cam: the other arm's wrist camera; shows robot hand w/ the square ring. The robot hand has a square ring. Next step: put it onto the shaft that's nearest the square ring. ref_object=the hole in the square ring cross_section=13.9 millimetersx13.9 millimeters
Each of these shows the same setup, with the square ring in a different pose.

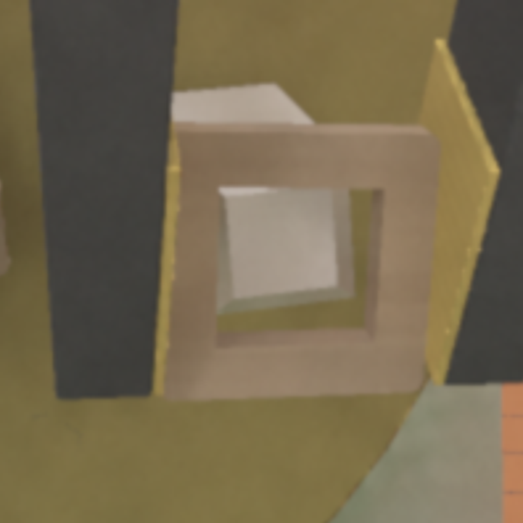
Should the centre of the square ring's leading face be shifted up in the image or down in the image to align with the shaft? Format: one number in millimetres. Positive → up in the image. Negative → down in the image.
0.0

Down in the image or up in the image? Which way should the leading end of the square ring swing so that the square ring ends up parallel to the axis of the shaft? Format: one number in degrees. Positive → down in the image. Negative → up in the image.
0

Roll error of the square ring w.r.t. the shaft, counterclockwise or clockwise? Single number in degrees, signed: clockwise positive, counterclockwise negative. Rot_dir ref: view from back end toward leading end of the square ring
+6

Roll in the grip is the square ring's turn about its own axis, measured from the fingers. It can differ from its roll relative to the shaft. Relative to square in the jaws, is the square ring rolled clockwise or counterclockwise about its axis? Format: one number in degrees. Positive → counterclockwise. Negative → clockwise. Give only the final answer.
0

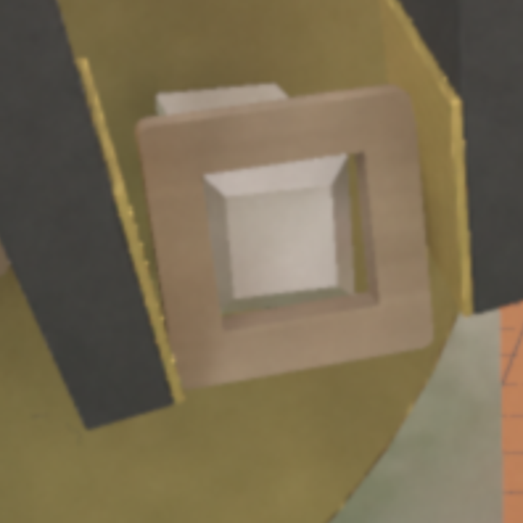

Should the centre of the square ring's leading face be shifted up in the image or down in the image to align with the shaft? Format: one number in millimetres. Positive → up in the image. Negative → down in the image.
-1.6

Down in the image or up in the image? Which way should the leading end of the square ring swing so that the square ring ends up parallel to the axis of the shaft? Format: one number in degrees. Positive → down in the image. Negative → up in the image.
-1

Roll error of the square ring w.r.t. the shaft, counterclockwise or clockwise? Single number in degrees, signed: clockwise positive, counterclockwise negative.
-2

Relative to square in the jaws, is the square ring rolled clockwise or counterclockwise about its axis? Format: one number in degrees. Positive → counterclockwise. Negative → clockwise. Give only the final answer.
-7

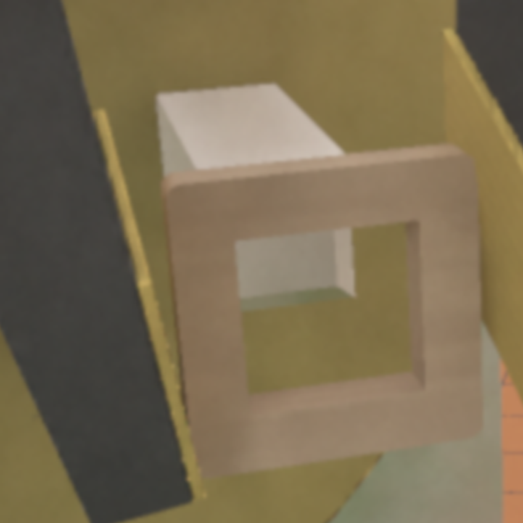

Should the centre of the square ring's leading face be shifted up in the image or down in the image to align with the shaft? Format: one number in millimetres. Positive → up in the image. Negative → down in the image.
-0.2

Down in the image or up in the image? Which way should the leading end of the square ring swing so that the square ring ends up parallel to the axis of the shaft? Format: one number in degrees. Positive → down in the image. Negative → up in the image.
0

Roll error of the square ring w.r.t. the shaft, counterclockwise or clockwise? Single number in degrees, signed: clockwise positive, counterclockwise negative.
0

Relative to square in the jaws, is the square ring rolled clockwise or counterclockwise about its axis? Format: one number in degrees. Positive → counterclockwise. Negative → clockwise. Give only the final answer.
-8

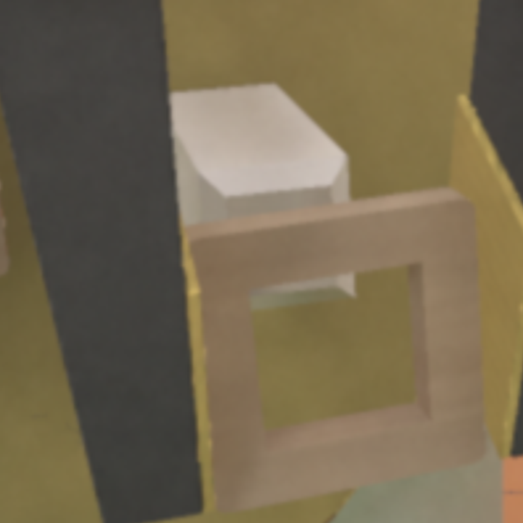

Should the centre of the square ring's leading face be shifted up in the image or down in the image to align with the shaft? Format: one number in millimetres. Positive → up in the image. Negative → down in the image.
+4.6

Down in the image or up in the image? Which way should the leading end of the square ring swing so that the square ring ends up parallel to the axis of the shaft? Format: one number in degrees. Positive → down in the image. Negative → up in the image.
+1

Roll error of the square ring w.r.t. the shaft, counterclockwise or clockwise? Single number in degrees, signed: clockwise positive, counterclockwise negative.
-1

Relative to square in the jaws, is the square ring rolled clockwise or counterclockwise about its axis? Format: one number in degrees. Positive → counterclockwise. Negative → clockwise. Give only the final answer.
0

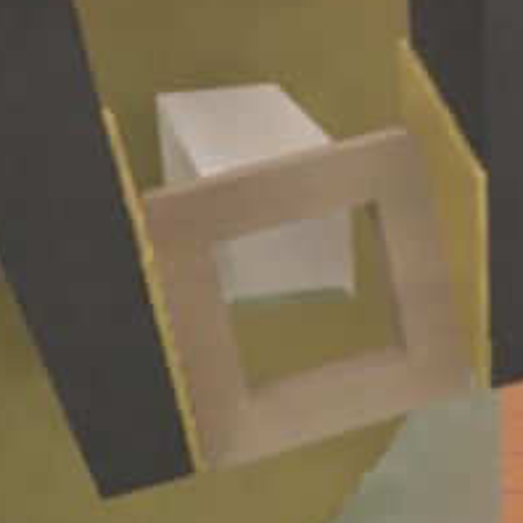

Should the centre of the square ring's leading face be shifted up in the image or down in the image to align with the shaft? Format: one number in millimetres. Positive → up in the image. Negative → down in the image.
+1.7

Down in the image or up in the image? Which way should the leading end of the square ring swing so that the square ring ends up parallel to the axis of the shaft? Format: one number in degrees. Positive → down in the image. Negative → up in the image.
-4

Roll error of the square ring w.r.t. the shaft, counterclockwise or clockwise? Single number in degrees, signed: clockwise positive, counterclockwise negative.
-8

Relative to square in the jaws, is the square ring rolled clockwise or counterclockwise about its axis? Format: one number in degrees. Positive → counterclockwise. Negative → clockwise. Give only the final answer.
0
